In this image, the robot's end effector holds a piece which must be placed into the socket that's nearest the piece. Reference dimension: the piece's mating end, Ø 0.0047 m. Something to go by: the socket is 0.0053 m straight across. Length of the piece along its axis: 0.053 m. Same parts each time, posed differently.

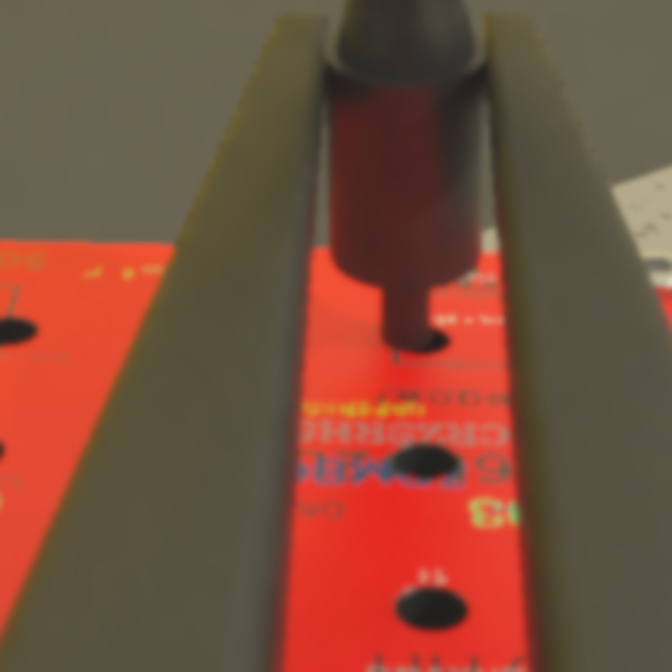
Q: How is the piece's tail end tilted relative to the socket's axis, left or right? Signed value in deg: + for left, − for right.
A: 1.8
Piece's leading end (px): (405, 337)
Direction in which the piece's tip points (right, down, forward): [0.00, 0.90, 0.43]

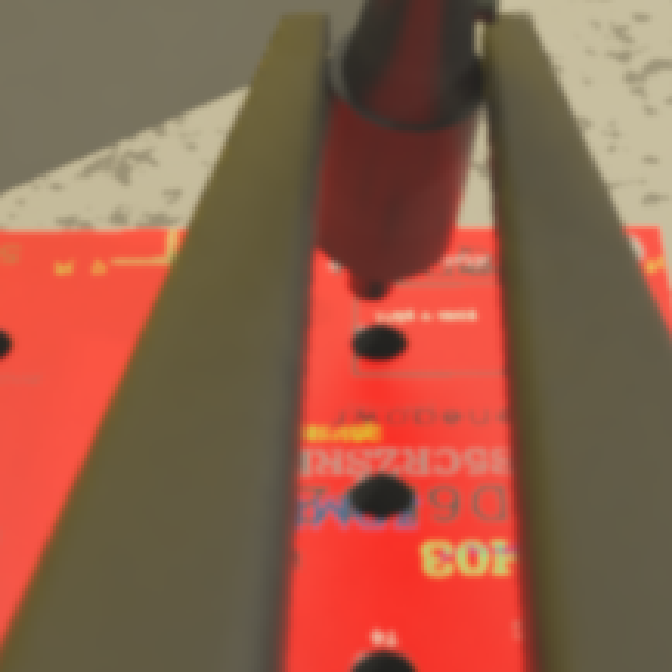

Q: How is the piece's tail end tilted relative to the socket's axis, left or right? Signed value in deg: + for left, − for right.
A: -6.8
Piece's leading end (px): (370, 284)
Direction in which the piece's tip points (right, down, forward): [-0.13, 0.71, 0.69]

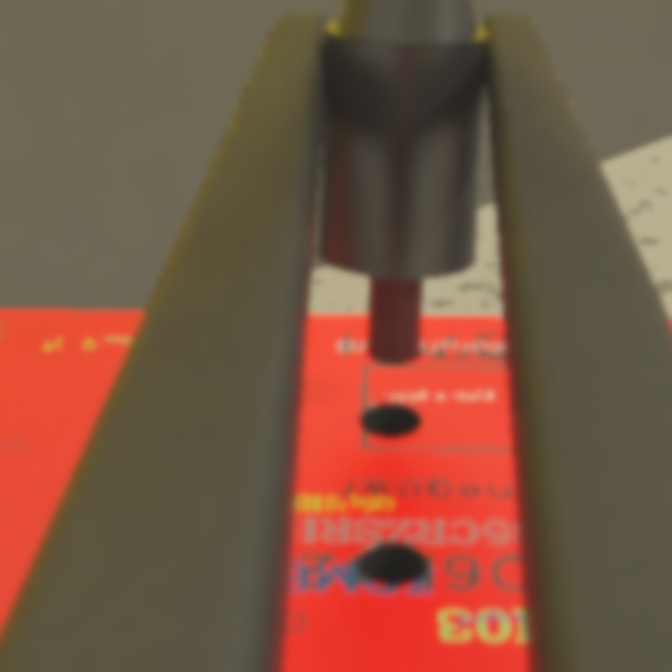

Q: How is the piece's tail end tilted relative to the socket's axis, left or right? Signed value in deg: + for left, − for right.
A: -0.8
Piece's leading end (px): (393, 356)
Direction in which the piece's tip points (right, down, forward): [-0.04, 0.98, 0.18]

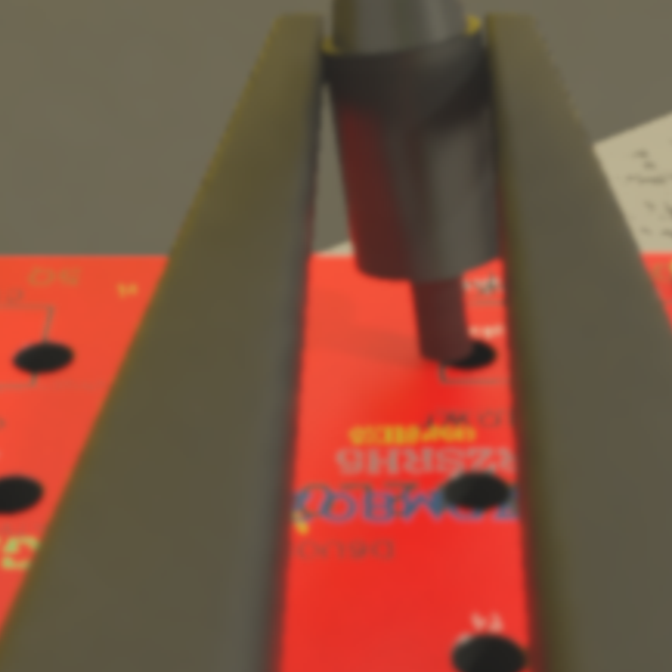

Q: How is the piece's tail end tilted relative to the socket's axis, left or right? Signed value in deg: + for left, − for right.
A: 8.3
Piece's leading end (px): (446, 352)
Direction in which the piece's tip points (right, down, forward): [0.14, 0.97, 0.22]
